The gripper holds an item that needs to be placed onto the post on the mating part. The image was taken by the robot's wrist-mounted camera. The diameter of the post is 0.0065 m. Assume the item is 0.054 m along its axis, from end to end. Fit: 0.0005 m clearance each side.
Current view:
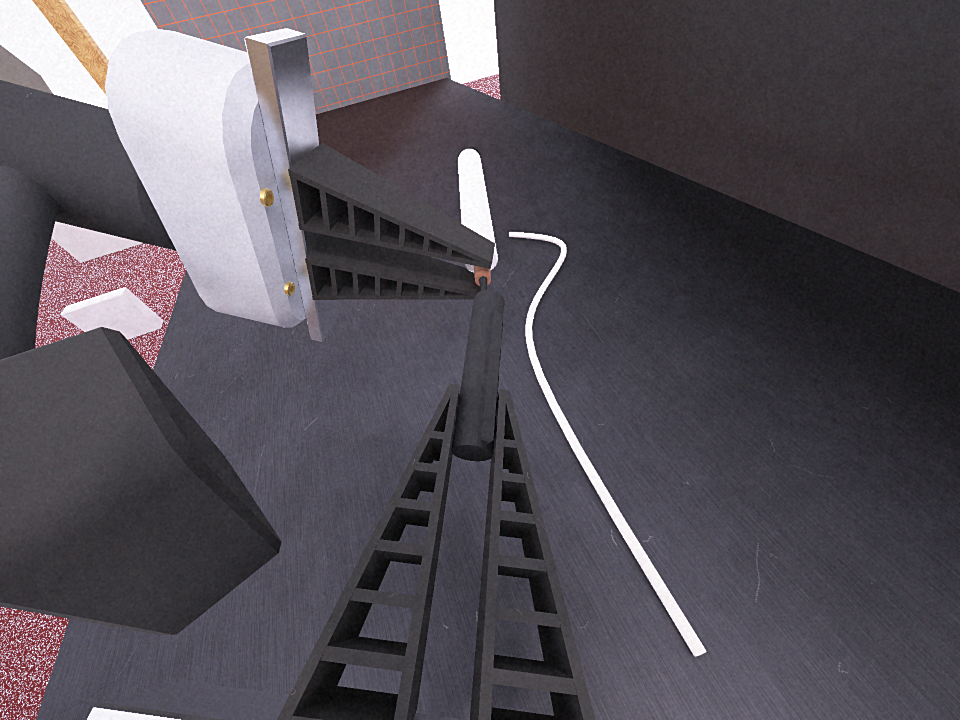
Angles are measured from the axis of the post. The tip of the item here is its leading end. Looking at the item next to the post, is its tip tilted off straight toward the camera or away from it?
Its tip is tilted off toward the camera.
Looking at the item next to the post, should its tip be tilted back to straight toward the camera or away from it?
Its tip should be tilted back away from the camera.
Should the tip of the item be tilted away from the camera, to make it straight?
Yes
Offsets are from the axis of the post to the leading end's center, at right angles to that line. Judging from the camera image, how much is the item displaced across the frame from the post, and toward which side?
1 mm toward the right
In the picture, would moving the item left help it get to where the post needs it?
Yes
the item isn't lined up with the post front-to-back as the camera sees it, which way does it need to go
forward, toward the camera
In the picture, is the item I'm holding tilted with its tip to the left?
No
